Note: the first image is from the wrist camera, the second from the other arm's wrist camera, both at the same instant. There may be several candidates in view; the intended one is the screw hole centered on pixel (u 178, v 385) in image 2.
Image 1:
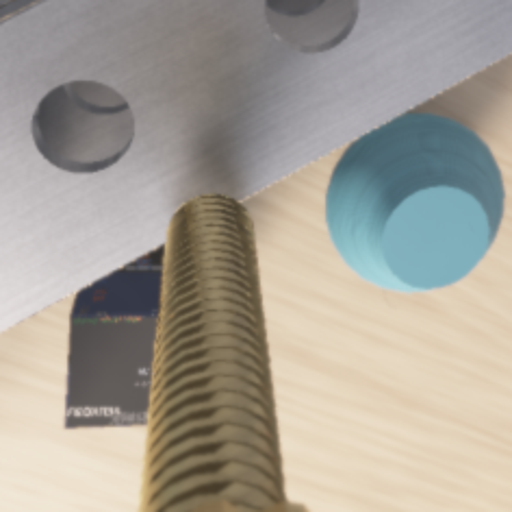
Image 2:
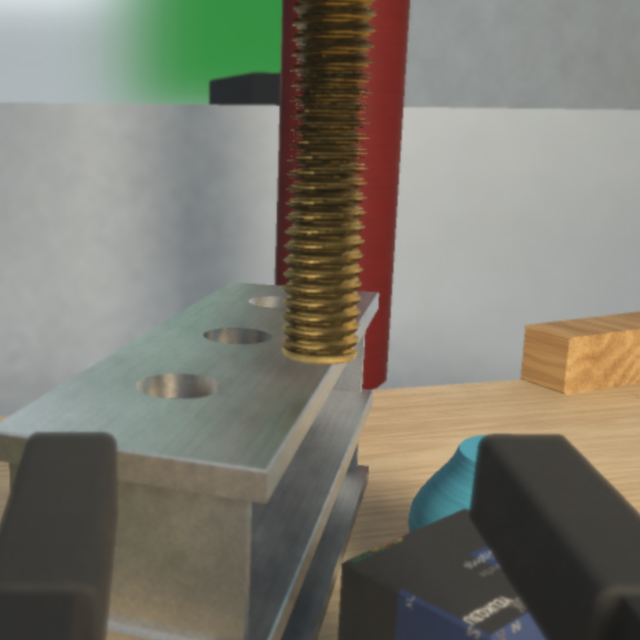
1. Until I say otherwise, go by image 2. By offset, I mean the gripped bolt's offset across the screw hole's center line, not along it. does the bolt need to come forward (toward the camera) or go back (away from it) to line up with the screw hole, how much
forward, 4 mm
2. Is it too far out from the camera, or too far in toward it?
Too far out from the camera, 4 mm.
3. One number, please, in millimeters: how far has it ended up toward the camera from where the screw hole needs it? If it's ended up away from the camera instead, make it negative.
-4 mm
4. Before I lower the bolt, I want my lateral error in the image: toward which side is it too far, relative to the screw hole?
The right.
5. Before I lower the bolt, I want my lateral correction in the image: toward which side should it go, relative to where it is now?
The left.
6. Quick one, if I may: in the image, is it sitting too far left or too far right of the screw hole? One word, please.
right
